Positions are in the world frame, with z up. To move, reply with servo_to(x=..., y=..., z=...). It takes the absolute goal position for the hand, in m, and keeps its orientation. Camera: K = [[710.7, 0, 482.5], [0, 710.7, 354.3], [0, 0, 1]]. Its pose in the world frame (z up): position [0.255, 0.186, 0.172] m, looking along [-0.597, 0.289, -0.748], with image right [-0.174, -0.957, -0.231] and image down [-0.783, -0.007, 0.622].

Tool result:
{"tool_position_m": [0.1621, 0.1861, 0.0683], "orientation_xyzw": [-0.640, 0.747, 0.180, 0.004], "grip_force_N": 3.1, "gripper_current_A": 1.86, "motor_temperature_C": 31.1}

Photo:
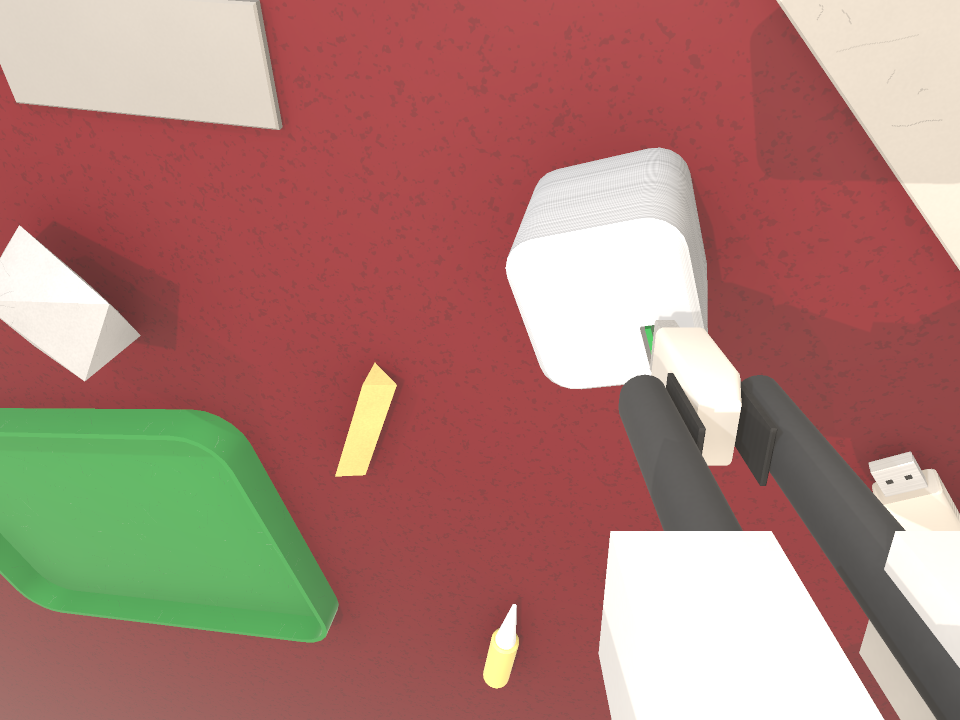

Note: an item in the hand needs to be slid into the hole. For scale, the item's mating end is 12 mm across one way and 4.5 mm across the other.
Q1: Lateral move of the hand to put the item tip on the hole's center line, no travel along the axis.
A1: servo_to(x=0.1578, y=0.1879, z=0.0683)
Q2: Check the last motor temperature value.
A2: 31.1 C
